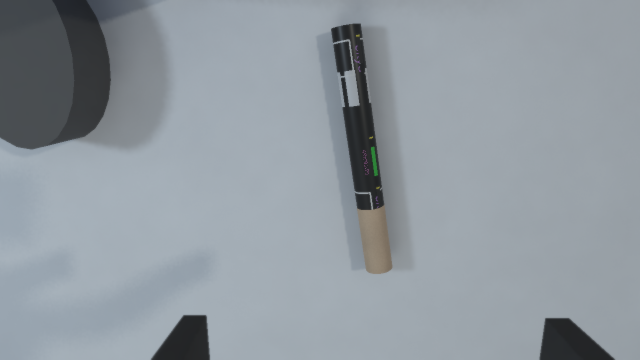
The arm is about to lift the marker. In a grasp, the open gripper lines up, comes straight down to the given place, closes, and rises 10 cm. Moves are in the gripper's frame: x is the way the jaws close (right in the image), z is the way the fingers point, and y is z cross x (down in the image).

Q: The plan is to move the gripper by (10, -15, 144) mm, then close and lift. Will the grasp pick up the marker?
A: No
